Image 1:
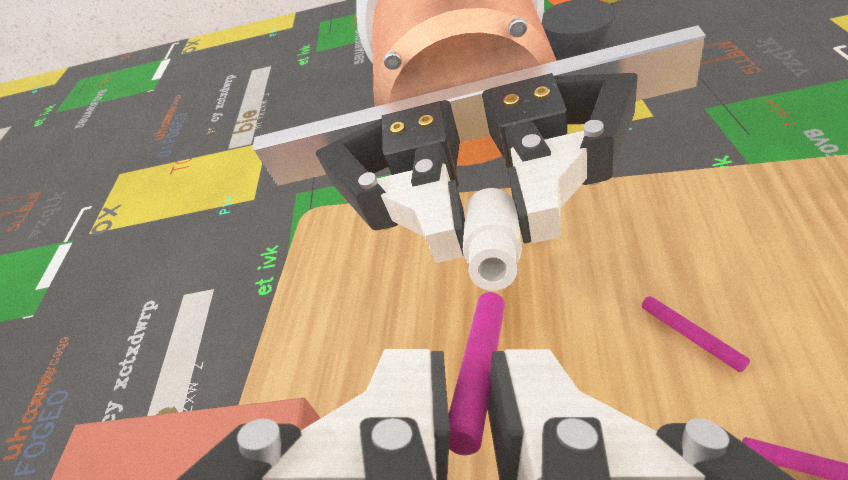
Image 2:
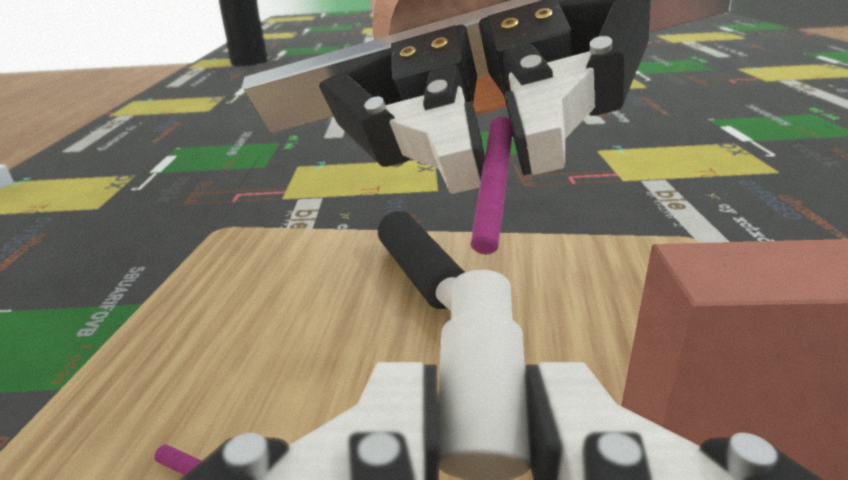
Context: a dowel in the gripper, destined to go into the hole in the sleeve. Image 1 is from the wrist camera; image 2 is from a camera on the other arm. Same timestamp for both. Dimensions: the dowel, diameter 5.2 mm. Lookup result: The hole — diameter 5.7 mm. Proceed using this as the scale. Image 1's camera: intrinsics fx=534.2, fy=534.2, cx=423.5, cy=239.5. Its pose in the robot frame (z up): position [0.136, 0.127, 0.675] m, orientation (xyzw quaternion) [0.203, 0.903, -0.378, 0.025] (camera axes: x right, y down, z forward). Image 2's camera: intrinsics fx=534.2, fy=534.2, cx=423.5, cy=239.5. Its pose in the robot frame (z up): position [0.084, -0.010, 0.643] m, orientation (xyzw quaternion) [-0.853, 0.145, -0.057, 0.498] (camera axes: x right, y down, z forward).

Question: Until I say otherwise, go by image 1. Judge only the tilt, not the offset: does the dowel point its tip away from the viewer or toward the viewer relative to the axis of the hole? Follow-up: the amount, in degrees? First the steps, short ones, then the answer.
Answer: Tip at [491, 302]
30 mm back along its center line: [467, 415]
If it were straight, that would be at [494, 420]
The difference has a component of 3.1 px toward the viewer
At about 5.28 px/mm, that's 3.1 / 5.28 = 0.6 mm
Its tail end leans asin(0.6 / 30) = 1° that way, so its tip points away from the viewer
Final answer: Away, 1 degree

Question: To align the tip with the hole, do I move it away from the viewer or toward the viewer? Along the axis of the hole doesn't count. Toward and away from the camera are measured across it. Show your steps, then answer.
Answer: Image 1: tip at [491, 302], hole at [492, 270]
Image 2: tip at [483, 248], hole at [481, 287]
Let g be the gap along the axis, d the offset away from image 1's camera, and s the offset to the right in image 1
s ≈ -0.4 mm
In image 1 it looks 6.1 mm out along the axis: 0.5 g + 0.87 d = 6.1
In image 2 it looks 7.2 mm out along the axis: 0.82 g - 0.57 d - 0.05 s = 7.2
Solving: g = 9.7 mm, d = 1.4 mm
Final answer: Toward
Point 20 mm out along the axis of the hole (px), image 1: [494, 328]
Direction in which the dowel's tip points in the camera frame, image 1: [0.22, -0.43, 0.87]
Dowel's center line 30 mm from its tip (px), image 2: [499, 139]
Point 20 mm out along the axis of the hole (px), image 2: [480, 202]
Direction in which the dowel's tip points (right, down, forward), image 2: [-0.18, 0.78, -0.59]
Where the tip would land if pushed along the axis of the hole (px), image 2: [484, 291]
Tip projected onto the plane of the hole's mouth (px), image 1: [490, 276]

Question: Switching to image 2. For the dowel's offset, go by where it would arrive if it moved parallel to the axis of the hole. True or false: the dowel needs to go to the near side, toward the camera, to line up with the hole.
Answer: True

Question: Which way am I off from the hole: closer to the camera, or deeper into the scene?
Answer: Deeper into the scene.

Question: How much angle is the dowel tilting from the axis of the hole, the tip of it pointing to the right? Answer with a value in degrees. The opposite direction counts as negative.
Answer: -7

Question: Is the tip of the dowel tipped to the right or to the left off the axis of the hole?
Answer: Left
